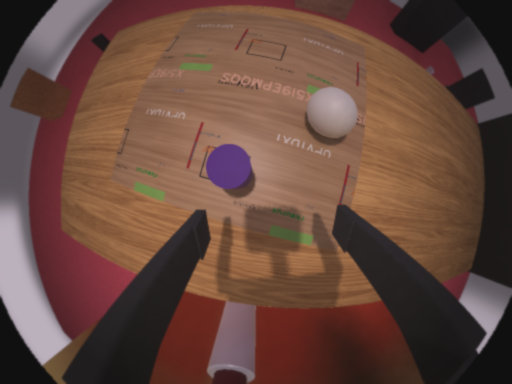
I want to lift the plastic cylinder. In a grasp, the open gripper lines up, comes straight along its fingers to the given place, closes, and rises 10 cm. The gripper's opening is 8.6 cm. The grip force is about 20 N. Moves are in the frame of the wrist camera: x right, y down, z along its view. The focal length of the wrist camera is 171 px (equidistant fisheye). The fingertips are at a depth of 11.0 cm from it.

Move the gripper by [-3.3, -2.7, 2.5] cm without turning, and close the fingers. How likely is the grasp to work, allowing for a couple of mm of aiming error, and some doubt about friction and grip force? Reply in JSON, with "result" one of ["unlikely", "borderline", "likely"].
{"result": "unlikely"}

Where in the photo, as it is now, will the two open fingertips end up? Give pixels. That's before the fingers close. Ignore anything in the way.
[179, 186] and [282, 182]

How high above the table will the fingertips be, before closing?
6.5 cm

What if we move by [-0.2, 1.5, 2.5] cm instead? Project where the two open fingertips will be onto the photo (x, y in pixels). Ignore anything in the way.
[215, 236] and [318, 232]

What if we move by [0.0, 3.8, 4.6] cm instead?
[223, 254] and [311, 250]

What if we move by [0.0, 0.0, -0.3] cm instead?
[207, 225] and [335, 220]

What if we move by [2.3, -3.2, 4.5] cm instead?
[246, 180] and [335, 178]
